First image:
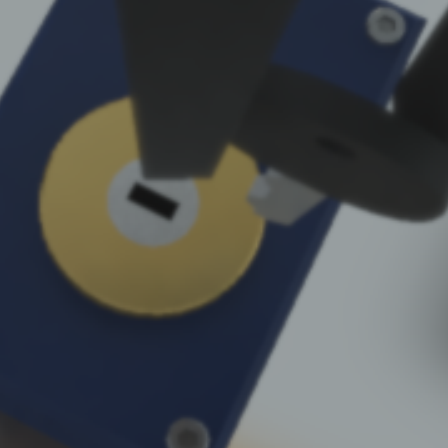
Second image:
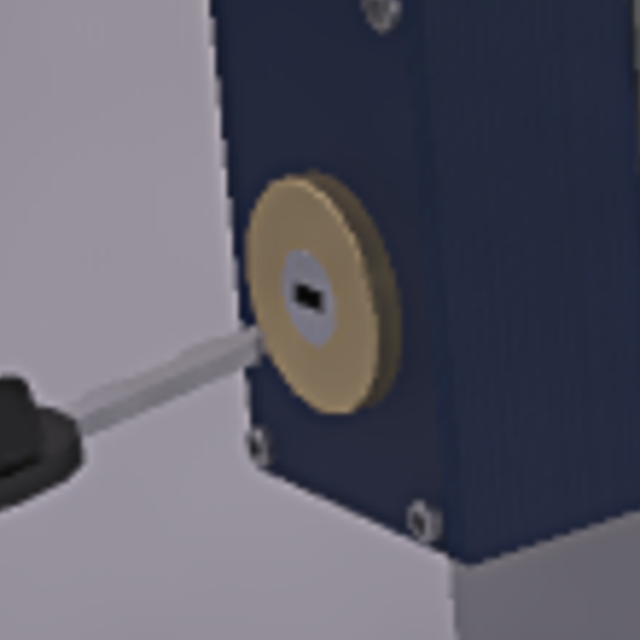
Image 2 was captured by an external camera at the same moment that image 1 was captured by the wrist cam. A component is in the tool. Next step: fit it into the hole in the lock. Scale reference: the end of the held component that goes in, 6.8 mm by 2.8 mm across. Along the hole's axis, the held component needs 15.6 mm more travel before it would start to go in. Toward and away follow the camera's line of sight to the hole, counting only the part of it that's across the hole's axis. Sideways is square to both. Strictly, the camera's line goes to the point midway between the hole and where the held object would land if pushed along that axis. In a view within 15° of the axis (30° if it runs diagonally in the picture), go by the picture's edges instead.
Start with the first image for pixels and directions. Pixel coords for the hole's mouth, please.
[153, 201]
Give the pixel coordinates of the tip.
[264, 206]
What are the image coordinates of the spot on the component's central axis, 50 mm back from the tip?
[349, 125]
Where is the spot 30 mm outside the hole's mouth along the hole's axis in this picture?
[173, 132]
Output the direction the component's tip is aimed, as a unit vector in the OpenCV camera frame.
[0.00, 0.15, 0.99]
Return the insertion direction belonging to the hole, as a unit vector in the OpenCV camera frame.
[-0.02, 0.27, 0.96]
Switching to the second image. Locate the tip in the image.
[260, 337]
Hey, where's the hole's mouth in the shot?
[308, 297]
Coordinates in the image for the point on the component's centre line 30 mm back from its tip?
[56, 427]
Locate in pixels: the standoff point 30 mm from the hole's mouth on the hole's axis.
[106, 353]
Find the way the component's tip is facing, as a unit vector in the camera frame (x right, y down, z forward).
[0.77, -0.31, 0.55]
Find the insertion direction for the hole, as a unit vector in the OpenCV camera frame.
[0.81, -0.20, 0.55]
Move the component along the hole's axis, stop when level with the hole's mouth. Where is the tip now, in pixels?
[365, 308]
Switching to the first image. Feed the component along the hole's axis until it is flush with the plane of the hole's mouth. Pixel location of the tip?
[246, 236]
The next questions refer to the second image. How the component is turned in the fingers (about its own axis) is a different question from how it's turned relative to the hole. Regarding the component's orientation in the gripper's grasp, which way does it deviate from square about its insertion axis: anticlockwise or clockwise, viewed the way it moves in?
Clockwise
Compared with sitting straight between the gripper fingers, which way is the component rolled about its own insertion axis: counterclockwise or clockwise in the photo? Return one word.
clockwise
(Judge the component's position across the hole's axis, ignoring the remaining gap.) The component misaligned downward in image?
Yes
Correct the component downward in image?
No
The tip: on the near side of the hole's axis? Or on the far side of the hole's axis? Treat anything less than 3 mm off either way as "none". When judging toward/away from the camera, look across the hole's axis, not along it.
Near side
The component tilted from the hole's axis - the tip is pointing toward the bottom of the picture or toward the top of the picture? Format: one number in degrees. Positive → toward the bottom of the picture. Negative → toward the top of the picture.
-7
